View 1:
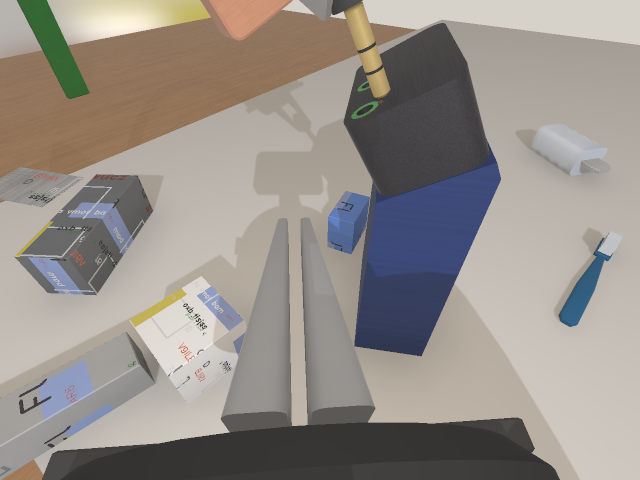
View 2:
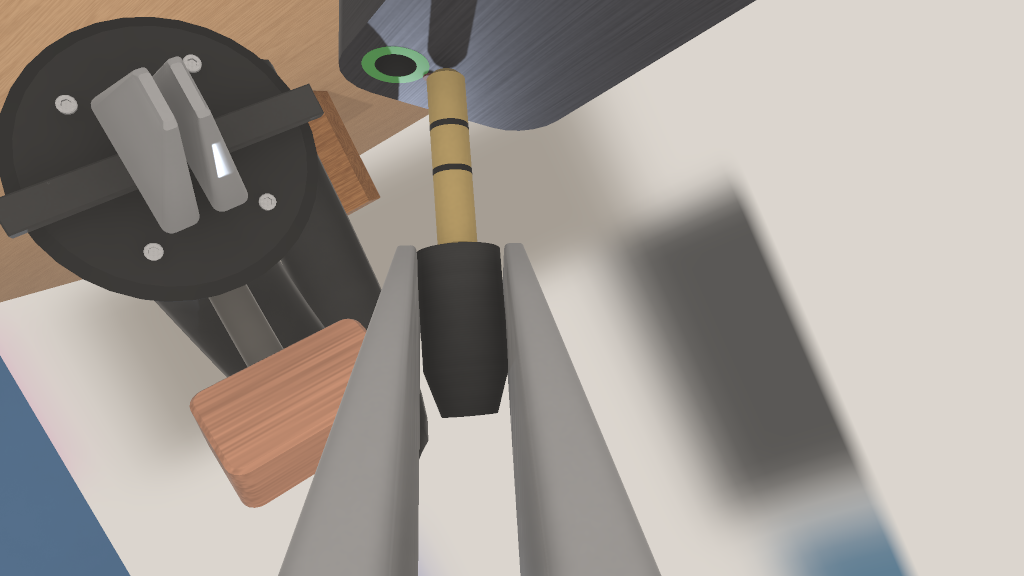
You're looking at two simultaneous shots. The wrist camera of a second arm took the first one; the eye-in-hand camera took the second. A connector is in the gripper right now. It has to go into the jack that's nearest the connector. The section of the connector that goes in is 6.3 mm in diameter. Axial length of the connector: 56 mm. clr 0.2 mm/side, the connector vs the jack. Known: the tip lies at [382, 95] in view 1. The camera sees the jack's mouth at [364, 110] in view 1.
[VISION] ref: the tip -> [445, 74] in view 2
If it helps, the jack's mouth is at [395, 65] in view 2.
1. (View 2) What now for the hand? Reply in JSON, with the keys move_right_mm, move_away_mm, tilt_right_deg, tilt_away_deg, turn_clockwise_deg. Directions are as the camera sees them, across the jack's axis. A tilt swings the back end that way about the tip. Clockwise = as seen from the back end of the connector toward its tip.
{"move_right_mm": -8.1, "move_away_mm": -0.6, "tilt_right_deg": -3, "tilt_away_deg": -3, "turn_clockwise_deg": 0}
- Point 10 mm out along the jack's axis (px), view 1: [353, 84]
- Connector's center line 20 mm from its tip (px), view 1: [363, 37]
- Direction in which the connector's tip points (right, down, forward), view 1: [0.43, 0.68, 0.59]
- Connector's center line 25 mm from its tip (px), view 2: [455, 221]
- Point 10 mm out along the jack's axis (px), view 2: [396, 122]
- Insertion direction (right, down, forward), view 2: [-0.04, -0.98, 0.21]
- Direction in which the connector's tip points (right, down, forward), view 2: [-0.08, -0.99, 0.15]
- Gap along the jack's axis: 1.0 mm
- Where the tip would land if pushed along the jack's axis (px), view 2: [445, 68]
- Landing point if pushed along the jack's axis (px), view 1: [383, 97]
